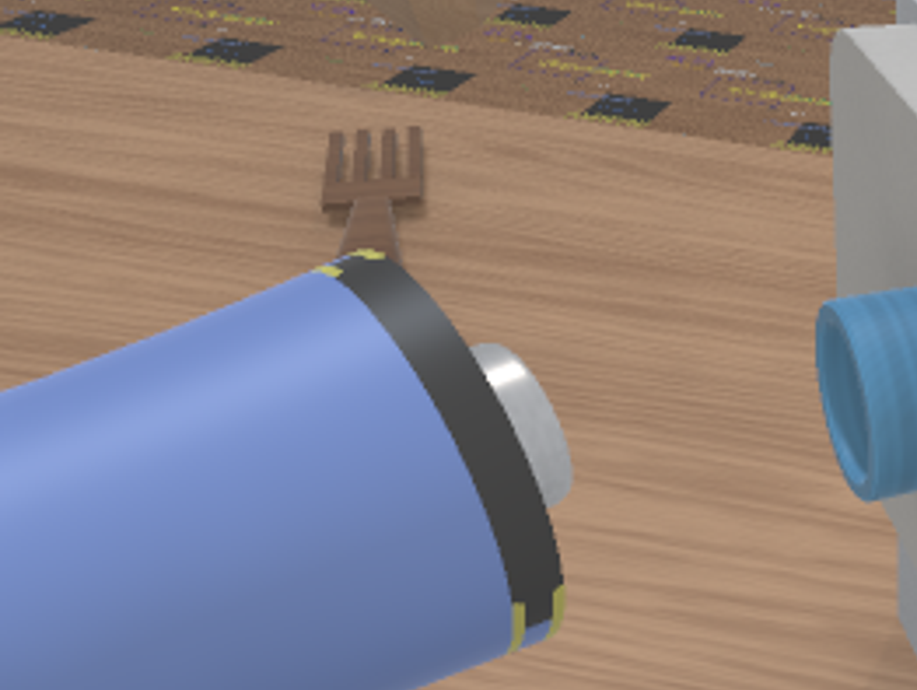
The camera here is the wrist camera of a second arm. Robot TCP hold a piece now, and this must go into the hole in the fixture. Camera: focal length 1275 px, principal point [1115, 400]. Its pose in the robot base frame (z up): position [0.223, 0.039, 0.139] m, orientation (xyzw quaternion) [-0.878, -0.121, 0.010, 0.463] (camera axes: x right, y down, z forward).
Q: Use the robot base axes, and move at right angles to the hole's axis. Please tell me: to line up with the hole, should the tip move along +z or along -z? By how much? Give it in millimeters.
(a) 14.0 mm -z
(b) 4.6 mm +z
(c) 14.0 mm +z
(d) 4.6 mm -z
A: d
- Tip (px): [527, 421]
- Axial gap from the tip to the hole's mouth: 27.1 mm

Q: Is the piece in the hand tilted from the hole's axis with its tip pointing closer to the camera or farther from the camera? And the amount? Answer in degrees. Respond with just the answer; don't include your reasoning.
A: 18° farther

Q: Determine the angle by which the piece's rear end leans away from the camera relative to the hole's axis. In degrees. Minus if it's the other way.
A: -18
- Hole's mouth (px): [842, 402]

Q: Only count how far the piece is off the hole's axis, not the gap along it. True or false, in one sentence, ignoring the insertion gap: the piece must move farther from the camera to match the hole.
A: True, it must move farther from the camera.

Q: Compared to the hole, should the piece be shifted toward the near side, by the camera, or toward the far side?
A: Toward the far side, 3.0 mm.

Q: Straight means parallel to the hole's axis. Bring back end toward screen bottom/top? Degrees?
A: Toward screen top, 12°

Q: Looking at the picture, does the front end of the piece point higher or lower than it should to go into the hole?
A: higher
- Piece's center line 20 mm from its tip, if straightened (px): [247, 471]

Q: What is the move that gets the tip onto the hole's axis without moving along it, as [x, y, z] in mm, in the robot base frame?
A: [-0.3, 0.3, -4.6]

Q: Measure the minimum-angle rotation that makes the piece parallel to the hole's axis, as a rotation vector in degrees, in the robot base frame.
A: [0, 0, -22]
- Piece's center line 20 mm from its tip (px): [266, 525]
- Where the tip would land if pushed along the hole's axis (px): [842, 364]
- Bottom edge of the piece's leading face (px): [561, 496]
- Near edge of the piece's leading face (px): [553, 409]
